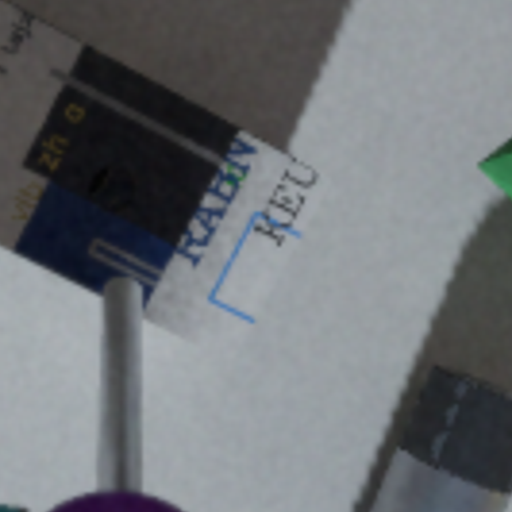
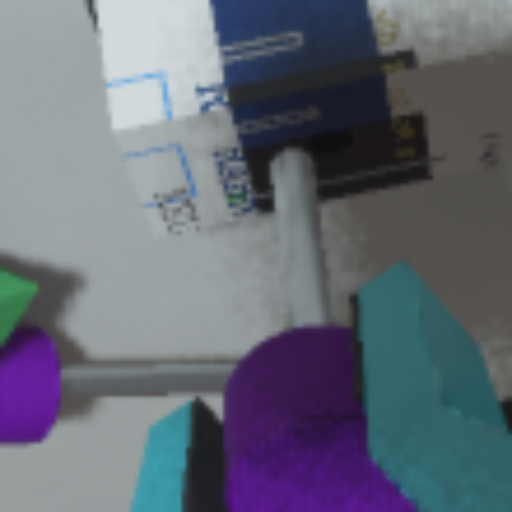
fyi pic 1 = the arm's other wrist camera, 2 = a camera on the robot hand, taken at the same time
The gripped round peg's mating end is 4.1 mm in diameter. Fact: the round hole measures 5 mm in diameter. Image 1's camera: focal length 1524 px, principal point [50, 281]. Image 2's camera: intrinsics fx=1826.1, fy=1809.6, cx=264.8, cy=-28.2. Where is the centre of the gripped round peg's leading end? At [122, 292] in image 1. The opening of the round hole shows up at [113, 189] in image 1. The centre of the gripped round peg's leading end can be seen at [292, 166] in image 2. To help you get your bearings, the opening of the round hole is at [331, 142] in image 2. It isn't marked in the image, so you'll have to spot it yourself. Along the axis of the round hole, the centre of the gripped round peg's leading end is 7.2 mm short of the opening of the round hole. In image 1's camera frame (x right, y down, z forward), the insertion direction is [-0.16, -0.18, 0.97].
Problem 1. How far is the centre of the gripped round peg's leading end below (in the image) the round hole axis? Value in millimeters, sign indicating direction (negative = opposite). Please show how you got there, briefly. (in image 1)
Tip at [122, 292], round hole at [113, 189]
Gap along the axis ≈ 7.2 mm
Pushed straight in, it lands at [109, 280]
Its miss has a component of 90.3 px down in the image
Scale that way ≈ 9.24 px/mm
Offset = 90.3 / 9.24 = 9.8 mm
So: 9.8

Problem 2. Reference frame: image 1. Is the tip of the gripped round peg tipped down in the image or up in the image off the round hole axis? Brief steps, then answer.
Tip at [122, 292]
30 mm back along its center line: [118, 499]
If it were straight, that would be at [194, 359]
The difference has a component of 148.1 px down in the image
At about 11.29 px/mm, that's 148.1 / 11.29 = 13.1 mm
Its rear end leans asin(13.1 / 30) = 26° that way, so its tip points up in the image
So: Up
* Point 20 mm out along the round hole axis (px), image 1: [155, 215]
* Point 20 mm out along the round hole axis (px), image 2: [368, 312]
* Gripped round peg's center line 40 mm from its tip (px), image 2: [321, 428]
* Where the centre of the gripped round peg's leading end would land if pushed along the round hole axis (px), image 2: [280, 107]
